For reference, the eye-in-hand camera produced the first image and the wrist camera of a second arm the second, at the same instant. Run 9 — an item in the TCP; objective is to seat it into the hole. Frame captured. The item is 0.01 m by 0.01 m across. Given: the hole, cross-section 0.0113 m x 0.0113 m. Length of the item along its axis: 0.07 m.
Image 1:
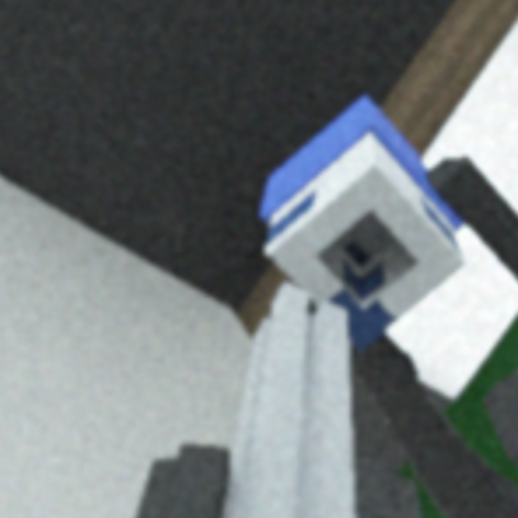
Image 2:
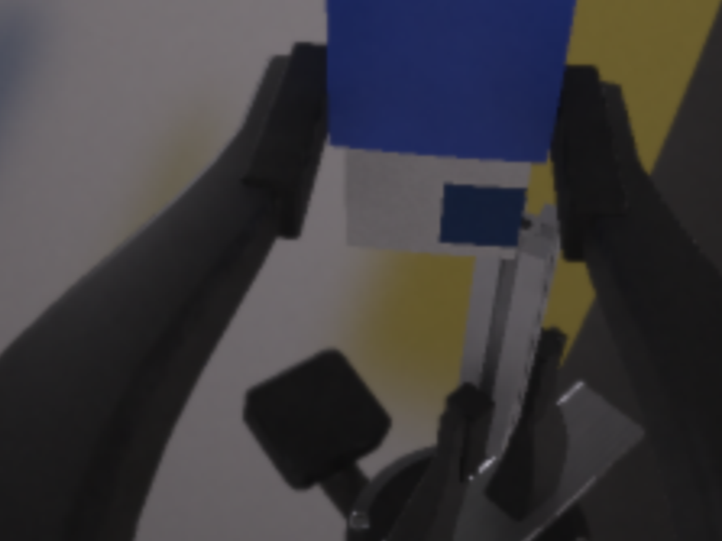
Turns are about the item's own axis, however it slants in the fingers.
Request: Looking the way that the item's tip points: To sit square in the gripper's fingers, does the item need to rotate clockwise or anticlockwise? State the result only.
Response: Anticlockwise
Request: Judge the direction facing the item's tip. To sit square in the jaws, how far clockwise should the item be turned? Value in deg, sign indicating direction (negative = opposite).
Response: 22
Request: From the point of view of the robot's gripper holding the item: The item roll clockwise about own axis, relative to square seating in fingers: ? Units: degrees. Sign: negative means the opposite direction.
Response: 22
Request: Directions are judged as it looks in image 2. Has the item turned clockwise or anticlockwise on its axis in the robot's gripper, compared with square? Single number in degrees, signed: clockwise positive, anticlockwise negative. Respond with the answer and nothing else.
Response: -22
